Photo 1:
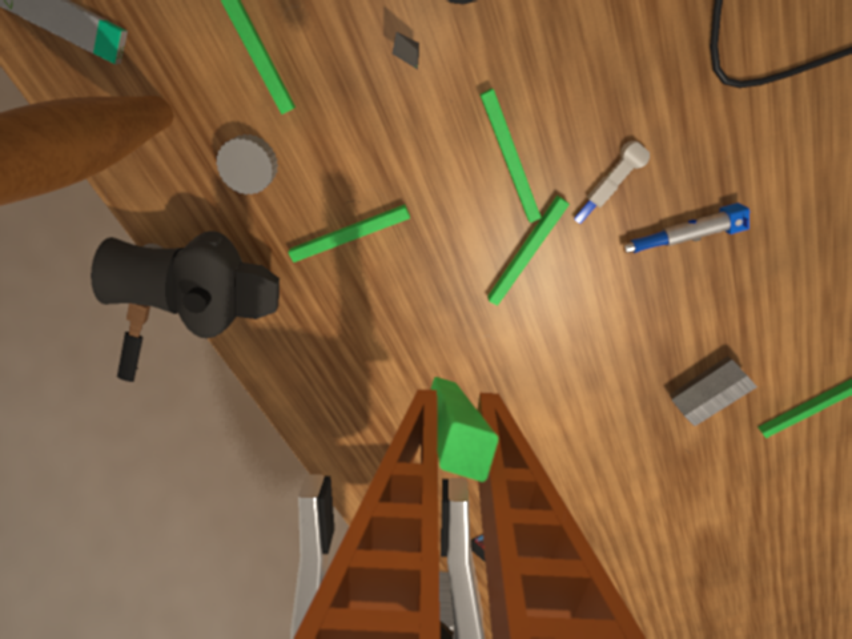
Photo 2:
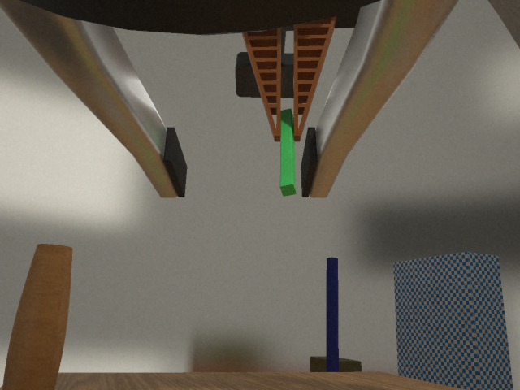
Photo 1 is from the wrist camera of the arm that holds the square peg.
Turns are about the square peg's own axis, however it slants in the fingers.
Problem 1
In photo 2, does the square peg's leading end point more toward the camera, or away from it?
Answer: Toward
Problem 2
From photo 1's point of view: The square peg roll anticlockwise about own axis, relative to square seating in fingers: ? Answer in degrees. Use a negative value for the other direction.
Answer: -14
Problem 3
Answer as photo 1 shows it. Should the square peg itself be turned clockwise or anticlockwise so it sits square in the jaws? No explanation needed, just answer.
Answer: Anticlockwise
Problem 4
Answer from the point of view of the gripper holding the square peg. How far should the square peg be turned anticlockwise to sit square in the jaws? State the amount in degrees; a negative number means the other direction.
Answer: +14
